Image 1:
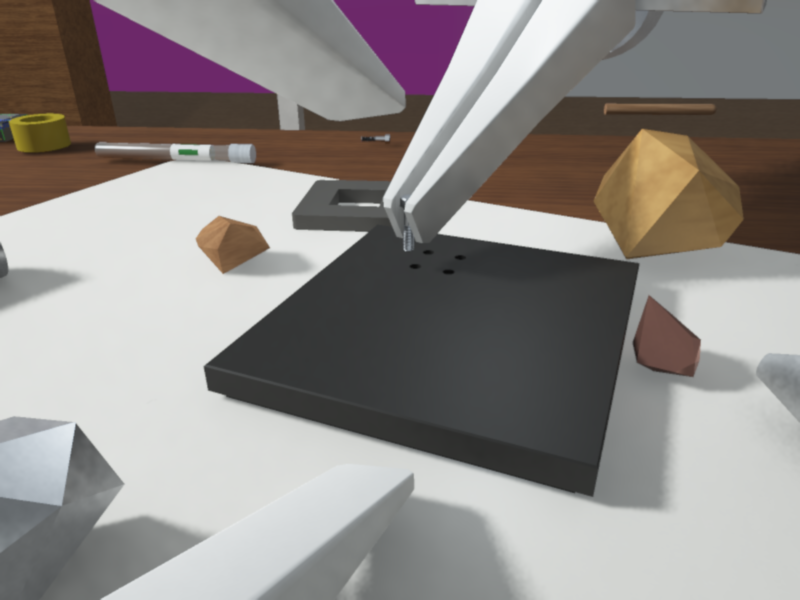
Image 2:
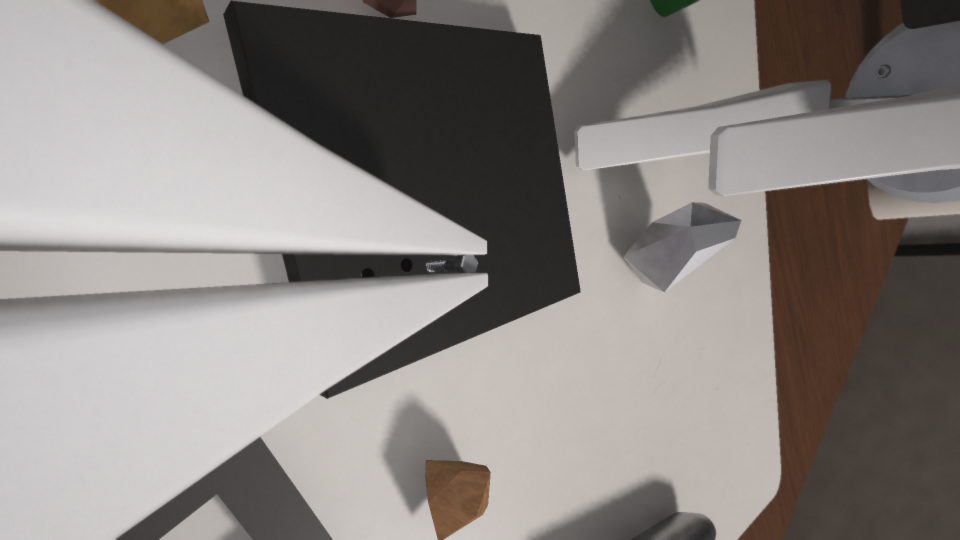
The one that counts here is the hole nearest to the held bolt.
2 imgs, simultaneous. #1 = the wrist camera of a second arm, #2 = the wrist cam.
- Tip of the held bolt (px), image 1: (408, 249)
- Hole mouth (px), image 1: (415, 266)
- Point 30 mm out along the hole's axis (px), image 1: (415, 171)
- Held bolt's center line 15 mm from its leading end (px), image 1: (408, 202)
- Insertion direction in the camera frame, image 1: [0.01, 0.88, 0.47]
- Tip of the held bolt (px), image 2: (430, 266)
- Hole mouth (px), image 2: (406, 265)
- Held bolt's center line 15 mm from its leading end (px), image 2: (465, 264)
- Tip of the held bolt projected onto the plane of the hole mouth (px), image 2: (416, 266)
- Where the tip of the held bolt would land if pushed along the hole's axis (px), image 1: (408, 269)

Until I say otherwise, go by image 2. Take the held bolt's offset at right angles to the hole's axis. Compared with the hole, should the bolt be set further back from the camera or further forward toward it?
Further forward

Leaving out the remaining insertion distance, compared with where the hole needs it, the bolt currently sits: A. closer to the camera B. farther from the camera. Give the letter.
B

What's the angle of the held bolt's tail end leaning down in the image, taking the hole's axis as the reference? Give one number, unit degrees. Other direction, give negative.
-1

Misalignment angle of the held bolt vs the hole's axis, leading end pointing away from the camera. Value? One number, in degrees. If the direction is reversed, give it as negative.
-1
